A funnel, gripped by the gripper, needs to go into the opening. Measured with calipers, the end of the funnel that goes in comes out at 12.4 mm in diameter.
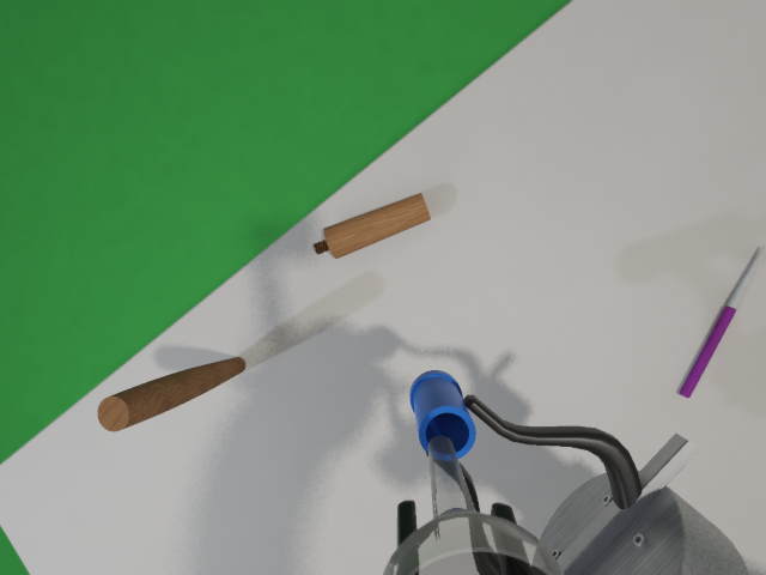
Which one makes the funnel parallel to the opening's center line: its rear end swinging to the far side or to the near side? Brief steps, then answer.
Tip at x=440, y=447
50 mm back along its center line: x=458, y=532
If it were straight, that would be at x=465, y=542
The difference has a component of 10.8 px to the near side
At about 3.55 px/mm, that's 10.8 / 3.55 = 3.0 mm
Its rear end leans asin(3.0 / 50) = 3° that way, so its tip points to the far side
Answer: Far side

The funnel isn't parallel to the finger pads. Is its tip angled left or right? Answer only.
Right

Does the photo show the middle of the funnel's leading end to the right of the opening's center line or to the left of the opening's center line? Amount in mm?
Left, 4.0 mm

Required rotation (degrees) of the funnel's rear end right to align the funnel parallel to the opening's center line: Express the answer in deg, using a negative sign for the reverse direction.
1

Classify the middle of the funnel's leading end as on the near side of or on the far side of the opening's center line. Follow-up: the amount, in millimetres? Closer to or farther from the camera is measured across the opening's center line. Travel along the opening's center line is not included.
Far side, 4.0 mm

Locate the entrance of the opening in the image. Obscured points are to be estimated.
x=447, y=433

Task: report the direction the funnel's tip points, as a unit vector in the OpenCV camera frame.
[0.05, -0.04, 1.00]

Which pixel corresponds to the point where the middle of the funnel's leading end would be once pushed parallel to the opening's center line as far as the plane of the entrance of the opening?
x=440, y=445
